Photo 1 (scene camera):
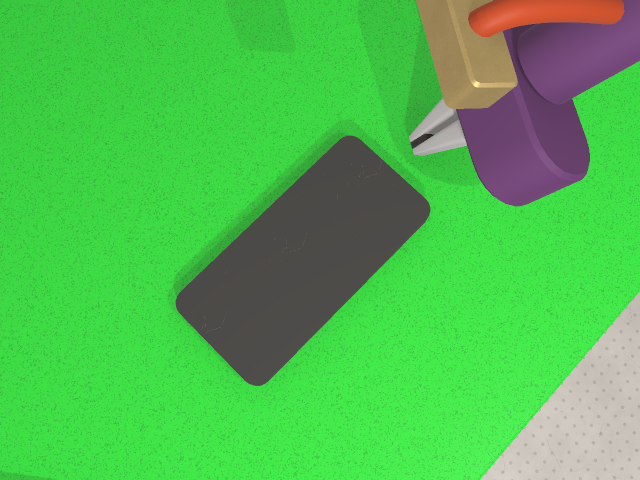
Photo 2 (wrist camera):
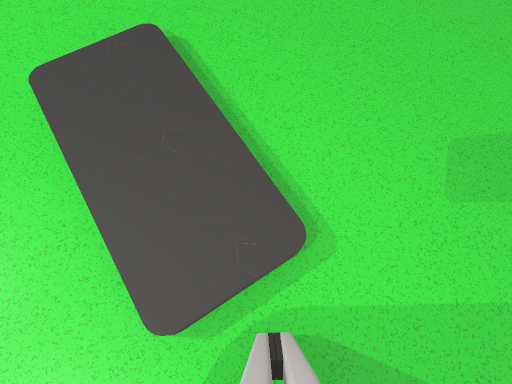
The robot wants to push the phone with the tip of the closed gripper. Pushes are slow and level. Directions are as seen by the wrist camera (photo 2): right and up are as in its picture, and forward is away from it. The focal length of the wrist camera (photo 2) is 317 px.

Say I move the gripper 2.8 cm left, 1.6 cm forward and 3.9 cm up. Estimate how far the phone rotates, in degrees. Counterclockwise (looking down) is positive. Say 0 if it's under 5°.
0

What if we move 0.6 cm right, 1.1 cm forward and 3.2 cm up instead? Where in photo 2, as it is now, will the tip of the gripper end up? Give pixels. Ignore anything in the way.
(286, 256)

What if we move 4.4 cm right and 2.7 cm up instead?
(382, 274)
